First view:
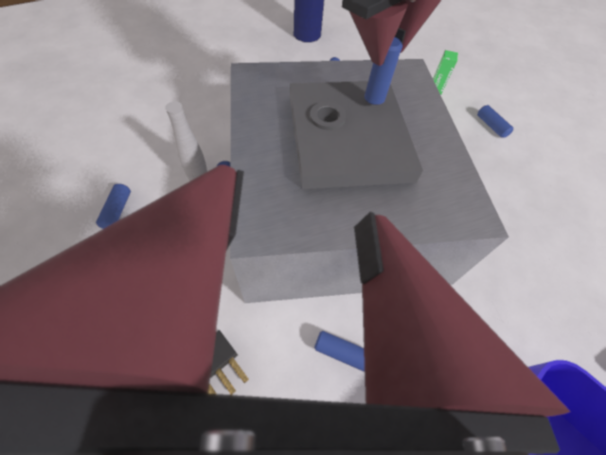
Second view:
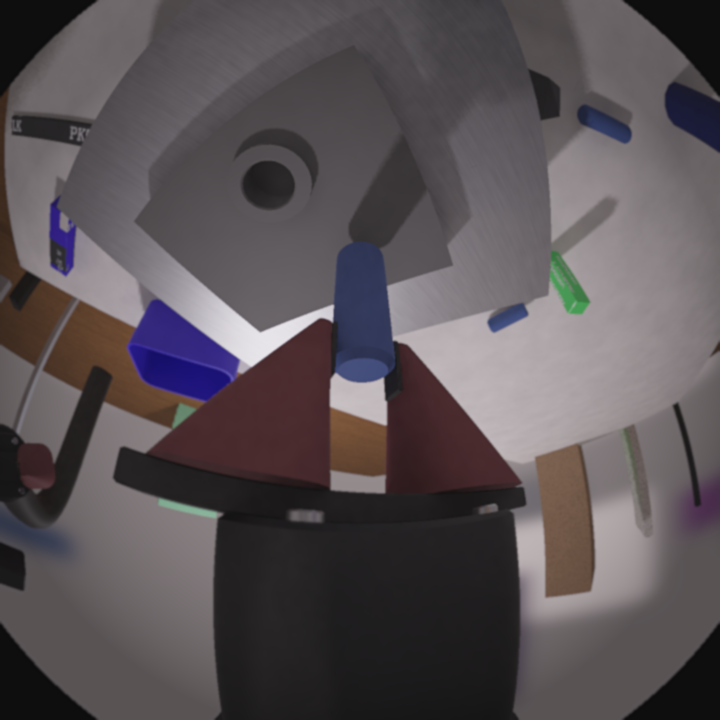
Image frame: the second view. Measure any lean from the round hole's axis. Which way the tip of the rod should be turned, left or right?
It should be turned to the right.
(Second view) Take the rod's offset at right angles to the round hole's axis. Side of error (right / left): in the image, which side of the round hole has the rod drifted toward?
Right
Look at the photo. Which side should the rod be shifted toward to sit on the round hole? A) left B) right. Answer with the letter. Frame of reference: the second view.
A
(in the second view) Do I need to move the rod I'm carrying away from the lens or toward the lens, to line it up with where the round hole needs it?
I need to move it toward the lens.
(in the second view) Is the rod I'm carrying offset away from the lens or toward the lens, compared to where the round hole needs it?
It's offset away from the lens.
